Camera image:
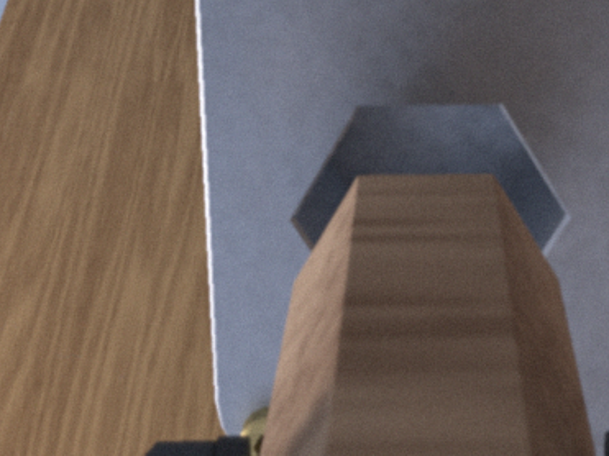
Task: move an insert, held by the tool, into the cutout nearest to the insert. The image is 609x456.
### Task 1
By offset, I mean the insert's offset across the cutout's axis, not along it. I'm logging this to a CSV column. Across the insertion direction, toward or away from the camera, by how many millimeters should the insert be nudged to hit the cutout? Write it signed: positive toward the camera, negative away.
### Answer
-1

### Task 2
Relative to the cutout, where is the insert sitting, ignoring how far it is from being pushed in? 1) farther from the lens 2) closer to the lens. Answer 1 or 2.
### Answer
2

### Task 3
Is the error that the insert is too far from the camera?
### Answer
No
